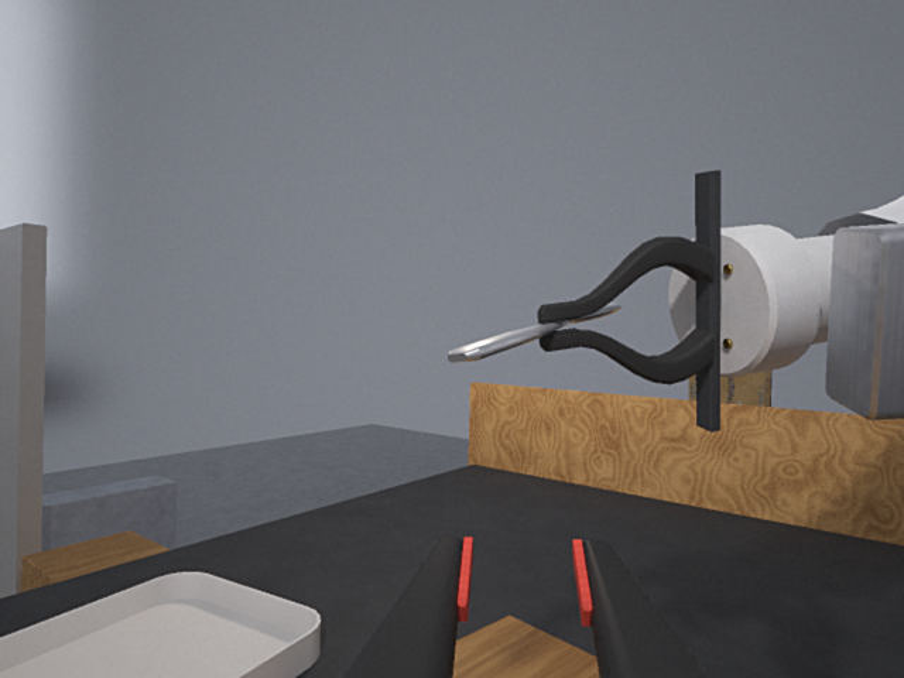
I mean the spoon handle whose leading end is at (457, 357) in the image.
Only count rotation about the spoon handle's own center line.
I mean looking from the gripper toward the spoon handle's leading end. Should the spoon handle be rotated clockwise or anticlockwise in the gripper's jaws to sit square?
Anticlockwise
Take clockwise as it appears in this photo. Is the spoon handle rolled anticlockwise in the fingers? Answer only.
Yes
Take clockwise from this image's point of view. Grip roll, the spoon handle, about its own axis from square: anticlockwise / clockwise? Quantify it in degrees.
Anticlockwise, 10°
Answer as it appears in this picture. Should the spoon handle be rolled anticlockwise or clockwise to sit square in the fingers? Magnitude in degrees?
Clockwise, 10°
